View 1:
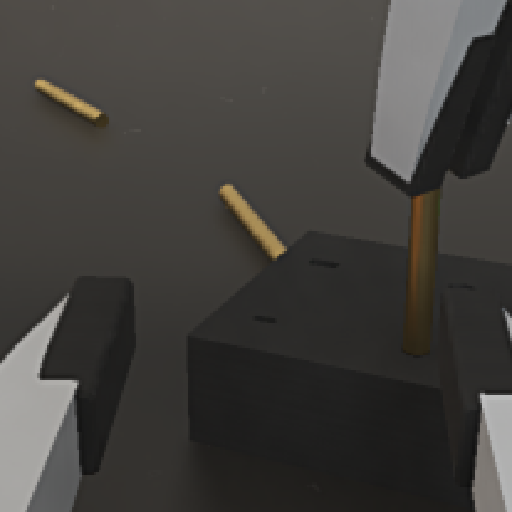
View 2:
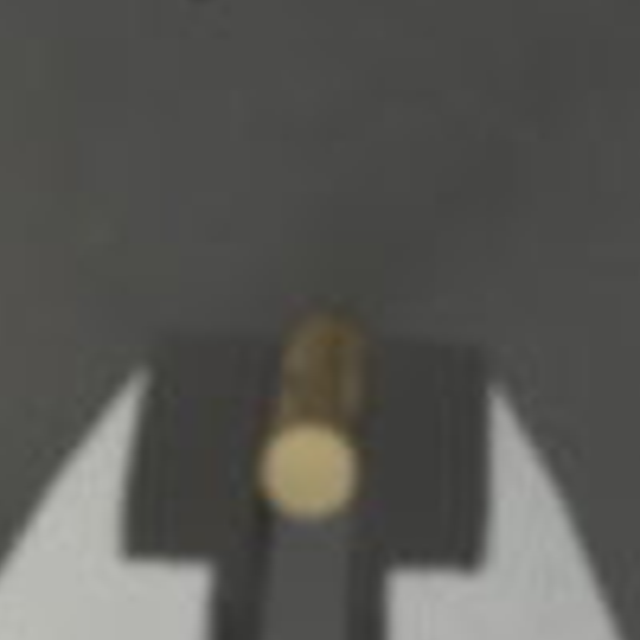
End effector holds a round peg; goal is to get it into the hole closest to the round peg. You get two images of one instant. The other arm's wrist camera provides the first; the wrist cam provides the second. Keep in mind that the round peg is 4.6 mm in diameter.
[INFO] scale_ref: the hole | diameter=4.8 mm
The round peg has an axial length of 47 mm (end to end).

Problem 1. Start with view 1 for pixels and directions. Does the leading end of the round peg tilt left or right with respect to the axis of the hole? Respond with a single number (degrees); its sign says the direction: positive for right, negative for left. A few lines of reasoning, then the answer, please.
Leading end at (416,349)
20 mm back along its center line: (423,234)
If it were straight, that would be at (423,234)
The difference has a component of 0.0 px left
At about 6.42 px/mm, that's 0.0 / 6.42 = 0.0 mm
Its back end leans asin(0.0 / 20) = 0° that way
Answer: 0
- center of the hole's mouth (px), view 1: (416,349)
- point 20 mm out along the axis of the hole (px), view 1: (423,234)
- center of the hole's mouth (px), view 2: (330,343)
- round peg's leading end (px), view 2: (330,345)
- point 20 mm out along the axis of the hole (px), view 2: (323,389)
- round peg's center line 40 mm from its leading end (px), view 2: (313,447)
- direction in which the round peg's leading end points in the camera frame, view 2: [0.00, -0.18, 0.98]
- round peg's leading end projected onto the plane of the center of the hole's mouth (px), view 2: (330,344)
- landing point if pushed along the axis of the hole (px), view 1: (416,349)
